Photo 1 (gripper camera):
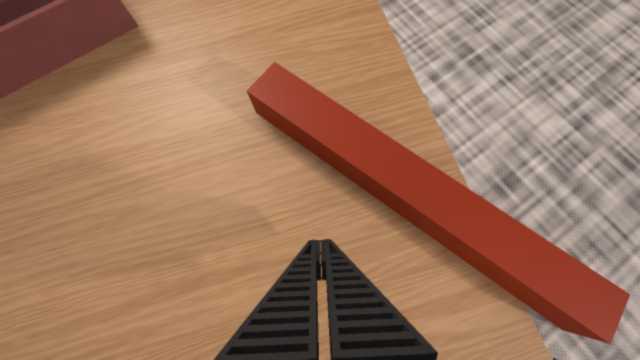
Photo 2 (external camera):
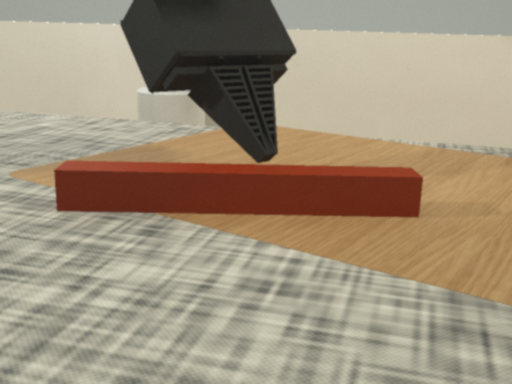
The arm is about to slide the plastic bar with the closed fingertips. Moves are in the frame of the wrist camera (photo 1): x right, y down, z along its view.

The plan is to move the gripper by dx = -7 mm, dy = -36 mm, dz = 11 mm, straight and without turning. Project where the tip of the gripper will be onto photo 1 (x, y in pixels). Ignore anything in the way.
(306, 175)

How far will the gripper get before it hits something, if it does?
All the way

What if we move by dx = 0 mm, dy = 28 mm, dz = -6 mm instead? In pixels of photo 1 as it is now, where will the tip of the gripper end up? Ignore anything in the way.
(320, 311)
